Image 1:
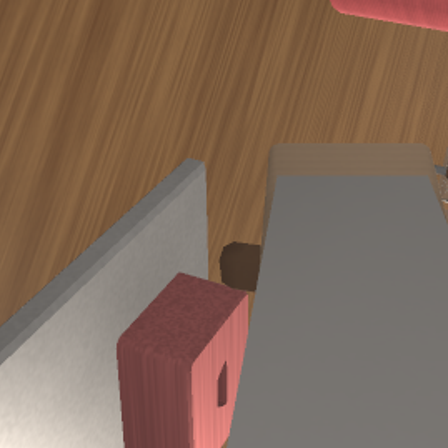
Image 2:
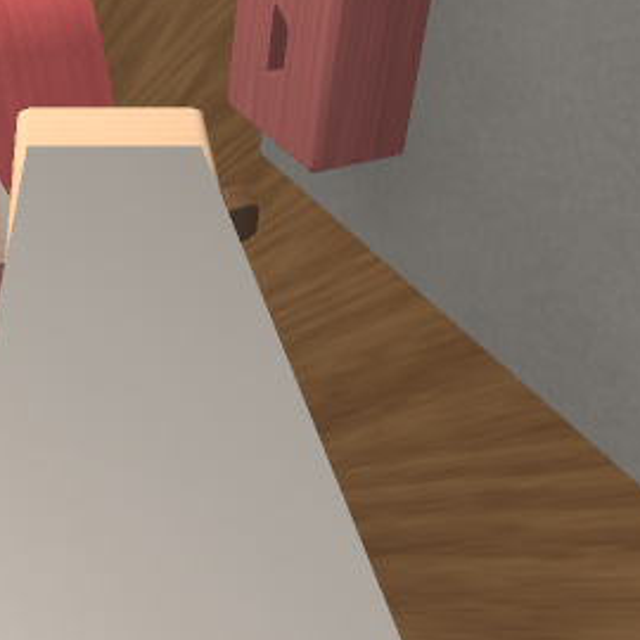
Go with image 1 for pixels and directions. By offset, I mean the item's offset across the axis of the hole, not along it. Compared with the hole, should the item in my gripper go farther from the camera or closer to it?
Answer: It should go farther from the camera.
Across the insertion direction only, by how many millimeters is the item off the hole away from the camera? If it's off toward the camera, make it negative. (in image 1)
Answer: -13.7 mm
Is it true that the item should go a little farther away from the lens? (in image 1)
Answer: Yes
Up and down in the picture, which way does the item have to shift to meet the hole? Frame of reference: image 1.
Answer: Down
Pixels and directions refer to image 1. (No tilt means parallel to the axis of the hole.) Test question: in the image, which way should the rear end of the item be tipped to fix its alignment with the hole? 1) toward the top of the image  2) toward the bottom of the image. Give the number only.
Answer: 2
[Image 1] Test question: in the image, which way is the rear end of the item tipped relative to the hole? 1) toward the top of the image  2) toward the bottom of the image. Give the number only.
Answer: 1
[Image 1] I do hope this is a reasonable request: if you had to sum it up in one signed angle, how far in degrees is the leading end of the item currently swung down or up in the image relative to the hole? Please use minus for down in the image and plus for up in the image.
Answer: -6°
